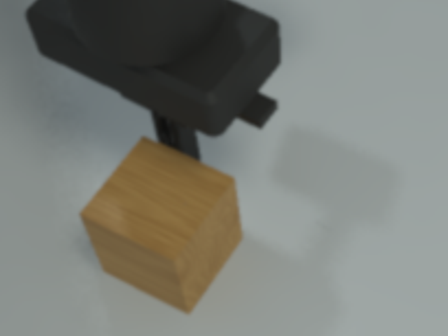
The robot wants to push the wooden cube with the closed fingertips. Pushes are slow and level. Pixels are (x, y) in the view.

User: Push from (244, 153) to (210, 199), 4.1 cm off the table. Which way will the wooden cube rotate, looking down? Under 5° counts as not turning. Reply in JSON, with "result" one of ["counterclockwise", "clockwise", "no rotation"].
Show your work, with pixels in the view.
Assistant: In the view, it goes mostly down.
The center of mass is at (166, 226). Projected to the push's height, it's at (161, 209).
The push's line passes right of the center of mass.
Pushing down, right of the center of mass, turns it clockwise.
Answer: {"result": "clockwise"}
